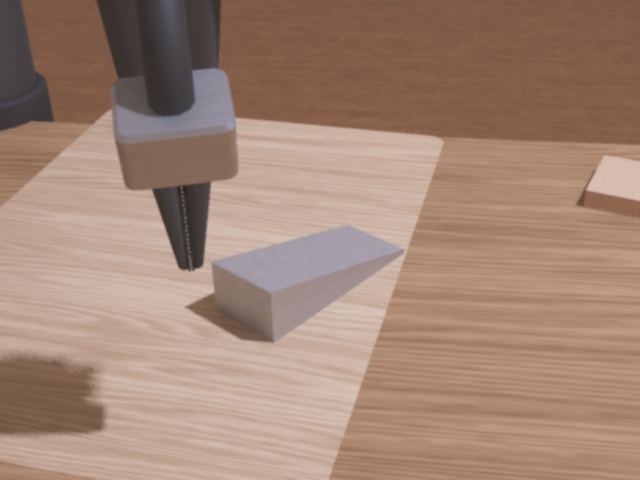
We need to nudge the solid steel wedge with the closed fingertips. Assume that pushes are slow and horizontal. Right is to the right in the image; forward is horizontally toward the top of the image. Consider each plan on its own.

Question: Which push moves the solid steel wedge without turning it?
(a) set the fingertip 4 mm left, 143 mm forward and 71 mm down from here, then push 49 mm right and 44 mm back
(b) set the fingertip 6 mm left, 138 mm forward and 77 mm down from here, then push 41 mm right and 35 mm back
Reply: (b)
